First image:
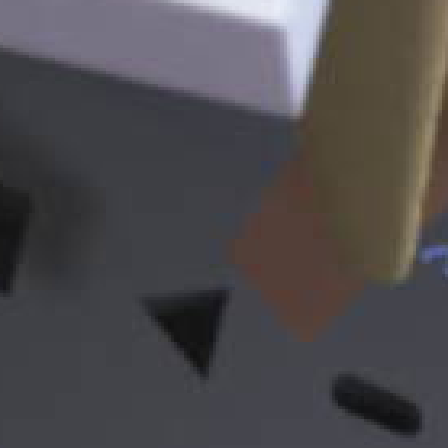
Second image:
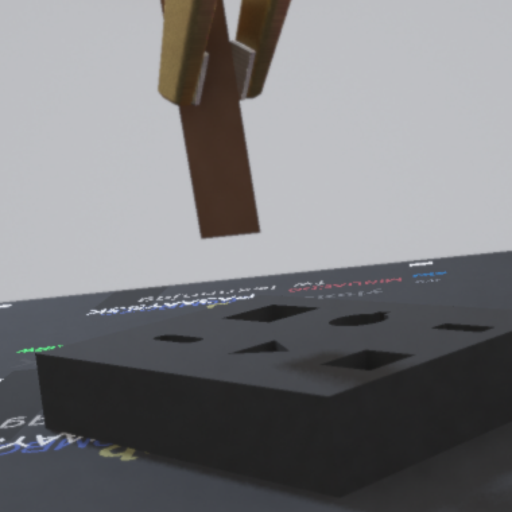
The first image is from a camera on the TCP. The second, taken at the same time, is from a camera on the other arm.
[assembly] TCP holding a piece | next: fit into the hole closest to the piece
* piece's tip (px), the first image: [285, 282]
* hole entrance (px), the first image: [191, 323]
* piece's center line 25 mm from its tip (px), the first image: [343, 213]
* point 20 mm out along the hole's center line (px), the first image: [221, 290]
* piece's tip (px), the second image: [236, 232]
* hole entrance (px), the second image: [264, 348]
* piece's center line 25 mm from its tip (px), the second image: [222, 149]
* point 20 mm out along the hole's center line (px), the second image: [256, 281]
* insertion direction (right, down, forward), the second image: [0.11, 0.99, 0.10]
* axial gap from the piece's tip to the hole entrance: 35 mm
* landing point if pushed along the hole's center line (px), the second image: [249, 346]
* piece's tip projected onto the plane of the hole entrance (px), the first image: [223, 339]

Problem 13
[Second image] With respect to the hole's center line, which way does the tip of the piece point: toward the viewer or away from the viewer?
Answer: away

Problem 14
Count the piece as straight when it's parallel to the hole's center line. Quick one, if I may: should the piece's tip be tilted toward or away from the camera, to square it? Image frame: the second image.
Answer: Toward

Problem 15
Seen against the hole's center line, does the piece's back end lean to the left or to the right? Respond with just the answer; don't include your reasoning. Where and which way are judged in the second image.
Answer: left

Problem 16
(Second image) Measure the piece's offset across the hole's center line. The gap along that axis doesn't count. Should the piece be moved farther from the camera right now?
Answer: No

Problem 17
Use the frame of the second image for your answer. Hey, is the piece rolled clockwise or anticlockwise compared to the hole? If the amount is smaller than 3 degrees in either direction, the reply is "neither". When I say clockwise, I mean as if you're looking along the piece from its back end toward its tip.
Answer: neither
